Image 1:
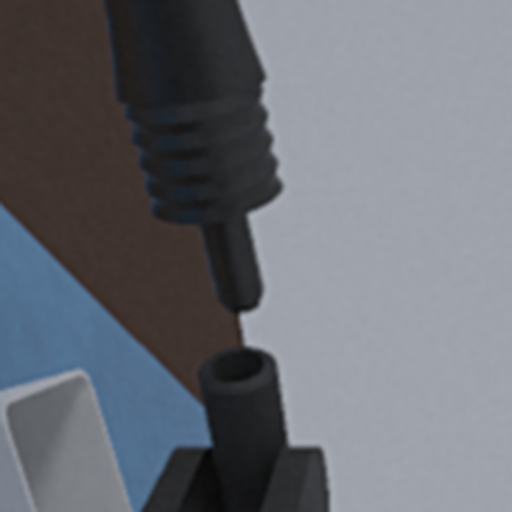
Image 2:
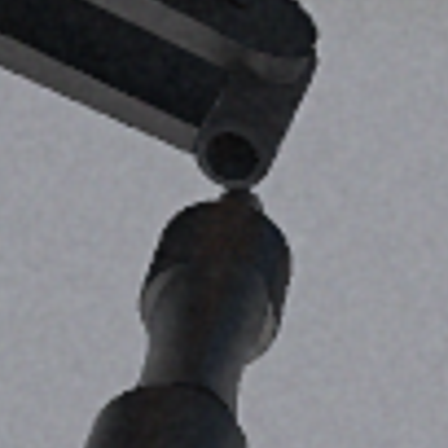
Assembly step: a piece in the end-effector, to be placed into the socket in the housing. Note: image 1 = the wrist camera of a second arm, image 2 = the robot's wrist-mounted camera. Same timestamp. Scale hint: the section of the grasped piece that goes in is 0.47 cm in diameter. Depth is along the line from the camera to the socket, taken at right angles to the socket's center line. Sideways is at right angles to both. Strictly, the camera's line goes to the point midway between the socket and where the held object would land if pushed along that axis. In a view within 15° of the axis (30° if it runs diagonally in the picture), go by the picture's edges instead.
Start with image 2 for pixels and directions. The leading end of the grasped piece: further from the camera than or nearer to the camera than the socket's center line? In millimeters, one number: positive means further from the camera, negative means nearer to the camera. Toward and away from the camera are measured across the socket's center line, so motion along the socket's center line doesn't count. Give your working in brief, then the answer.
Image 2: tip at (241, 202), socket at (231, 156)
Image 1: tip at (243, 306), socket at (237, 366)
Let g be the gap along the axis, d the offset away from image 2's camera, and s the offset to the right in image 2
s ≈ 2.8 mm
In image 2 it looks 3.4 mm out along the axis: 0.52 g + 0.85 d - 0.01 s = 3.4
In image 1 it looks 5.6 mm out along the axis: 0.82 g - 0.14 d + 0.55 s = 5.6
Solving: g = 5.1 mm, d = 0.9 mm
Answer: 0.9
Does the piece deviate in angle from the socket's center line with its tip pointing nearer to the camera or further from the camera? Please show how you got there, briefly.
If it were straight, the piece would be seen about 33° from end-on
It's seen about 28° from end-on
Its rear end leans 33 - 28 = 5° nearer to the camera, so its tip points further from the camera
Answer: Further
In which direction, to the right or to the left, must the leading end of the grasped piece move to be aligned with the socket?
Left
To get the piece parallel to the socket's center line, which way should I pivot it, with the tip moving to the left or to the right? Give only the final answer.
Right
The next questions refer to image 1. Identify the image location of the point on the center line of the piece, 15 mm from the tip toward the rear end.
(208, 159)
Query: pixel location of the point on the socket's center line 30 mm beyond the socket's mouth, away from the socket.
(184, 66)
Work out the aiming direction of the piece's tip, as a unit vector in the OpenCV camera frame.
[0.11, 0.86, 0.50]
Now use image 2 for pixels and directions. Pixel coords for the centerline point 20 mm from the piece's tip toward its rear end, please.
(210, 308)
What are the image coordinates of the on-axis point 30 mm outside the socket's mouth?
(145, 323)
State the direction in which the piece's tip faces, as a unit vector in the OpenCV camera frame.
[0.03, -0.55, 0.83]
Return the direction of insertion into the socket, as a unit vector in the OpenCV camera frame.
[0.14, -0.58, 0.80]
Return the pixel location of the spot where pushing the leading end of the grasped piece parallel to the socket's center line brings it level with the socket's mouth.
(253, 177)
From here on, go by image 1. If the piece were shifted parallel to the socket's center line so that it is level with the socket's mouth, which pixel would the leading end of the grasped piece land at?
(250, 349)
